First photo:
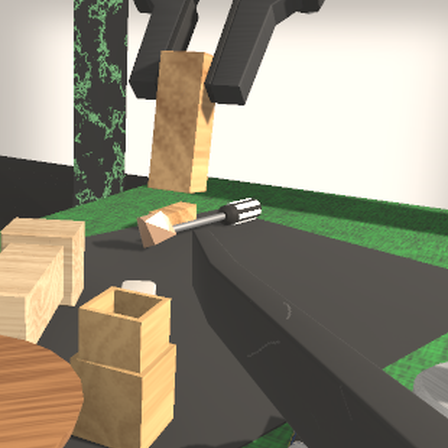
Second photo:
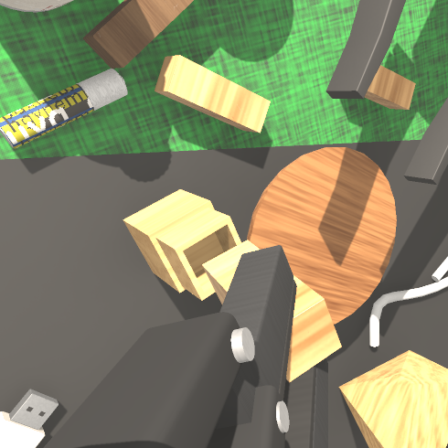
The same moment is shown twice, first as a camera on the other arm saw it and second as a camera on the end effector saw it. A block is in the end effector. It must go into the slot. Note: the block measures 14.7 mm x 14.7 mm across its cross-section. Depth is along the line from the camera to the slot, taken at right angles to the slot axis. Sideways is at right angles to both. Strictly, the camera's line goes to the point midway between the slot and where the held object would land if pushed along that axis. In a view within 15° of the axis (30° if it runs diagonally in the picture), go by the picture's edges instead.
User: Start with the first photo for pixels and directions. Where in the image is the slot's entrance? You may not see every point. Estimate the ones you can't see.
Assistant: x=125, y=303
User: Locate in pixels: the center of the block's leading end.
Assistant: x=177, y=189
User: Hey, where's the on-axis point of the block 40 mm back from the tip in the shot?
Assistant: x=189, y=66
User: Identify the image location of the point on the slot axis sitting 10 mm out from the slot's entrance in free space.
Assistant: x=126, y=275
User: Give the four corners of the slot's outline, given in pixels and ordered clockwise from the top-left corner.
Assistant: x=87, y=306, x=114, y=289, x=162, y=299, x=138, y=318
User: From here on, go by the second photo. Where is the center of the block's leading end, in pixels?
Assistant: x=234, y=272
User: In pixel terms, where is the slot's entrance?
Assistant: x=215, y=258
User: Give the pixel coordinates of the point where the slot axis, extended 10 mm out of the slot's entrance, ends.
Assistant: x=228, y=265
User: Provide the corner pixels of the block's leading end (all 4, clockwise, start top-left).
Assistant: x=201, y=264, x=247, y=239, x=264, y=279, x=222, y=304
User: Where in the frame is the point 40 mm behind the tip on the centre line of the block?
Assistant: x=298, y=333
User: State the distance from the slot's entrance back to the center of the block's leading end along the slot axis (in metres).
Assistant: 0.0399 m
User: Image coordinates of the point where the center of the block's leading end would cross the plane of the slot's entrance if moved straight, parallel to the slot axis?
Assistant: x=179, y=240
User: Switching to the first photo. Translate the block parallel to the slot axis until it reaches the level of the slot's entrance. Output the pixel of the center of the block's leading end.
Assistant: x=172, y=302
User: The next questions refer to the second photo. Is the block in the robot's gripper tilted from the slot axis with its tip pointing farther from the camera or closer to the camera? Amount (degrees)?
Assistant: Farther, 4°
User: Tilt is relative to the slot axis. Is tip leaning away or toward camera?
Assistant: away
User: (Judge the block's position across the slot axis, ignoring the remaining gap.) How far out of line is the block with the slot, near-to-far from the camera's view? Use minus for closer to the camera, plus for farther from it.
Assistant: -16.2 mm
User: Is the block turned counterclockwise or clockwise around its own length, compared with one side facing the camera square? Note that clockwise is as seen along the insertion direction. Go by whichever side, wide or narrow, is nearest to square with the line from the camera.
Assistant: Clockwise
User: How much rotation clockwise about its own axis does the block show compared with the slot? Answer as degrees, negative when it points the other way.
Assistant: 0
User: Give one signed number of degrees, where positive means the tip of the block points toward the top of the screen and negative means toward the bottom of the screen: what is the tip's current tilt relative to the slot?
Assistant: 7
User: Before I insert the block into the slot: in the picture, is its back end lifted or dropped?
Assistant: Dropped
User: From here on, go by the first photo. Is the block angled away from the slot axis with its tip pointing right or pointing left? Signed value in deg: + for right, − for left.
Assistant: -4
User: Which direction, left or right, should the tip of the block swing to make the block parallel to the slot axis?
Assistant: Right
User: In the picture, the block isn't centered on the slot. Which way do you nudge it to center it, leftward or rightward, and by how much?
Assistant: Leftward, 16.1 mm
